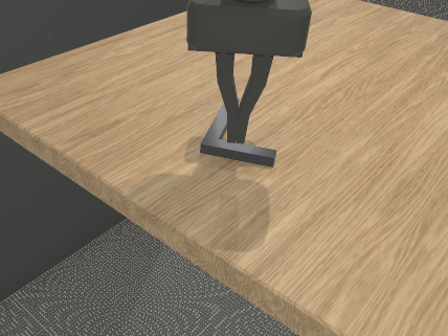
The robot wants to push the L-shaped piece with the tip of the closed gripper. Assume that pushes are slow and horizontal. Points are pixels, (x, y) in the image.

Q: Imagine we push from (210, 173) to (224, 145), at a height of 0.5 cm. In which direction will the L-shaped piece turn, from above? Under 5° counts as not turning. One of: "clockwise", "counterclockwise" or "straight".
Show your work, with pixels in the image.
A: In the image, it goes mostly up.
The center of mass is at (229, 133).
The push's line passes through the center of mass.
Pushing up, through the center of mass, slides it with almost no turn.
Answer: straight
